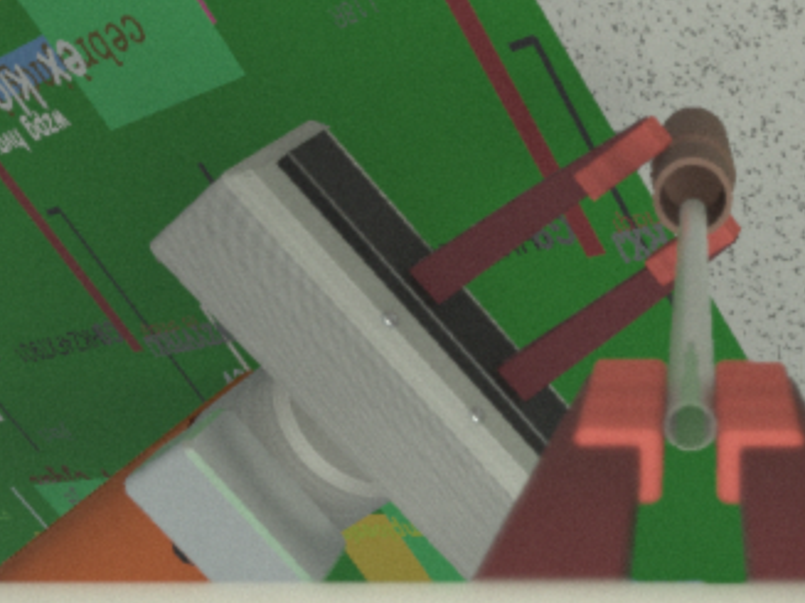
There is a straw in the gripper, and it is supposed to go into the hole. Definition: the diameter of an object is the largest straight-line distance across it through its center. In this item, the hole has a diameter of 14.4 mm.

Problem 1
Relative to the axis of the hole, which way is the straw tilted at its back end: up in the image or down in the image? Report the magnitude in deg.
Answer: 0°
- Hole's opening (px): [693, 198]
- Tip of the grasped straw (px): [692, 211]
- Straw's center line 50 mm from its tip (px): [692, 259]
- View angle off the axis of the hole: 8°
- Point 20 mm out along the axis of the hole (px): [692, 212]
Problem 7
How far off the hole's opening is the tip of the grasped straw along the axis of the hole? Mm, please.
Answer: Can't tell exactly when looking along the axis: about 6 to 36 mm. A look from the side would settle it.
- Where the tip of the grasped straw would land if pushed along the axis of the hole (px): [693, 198]
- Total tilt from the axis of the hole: 0°
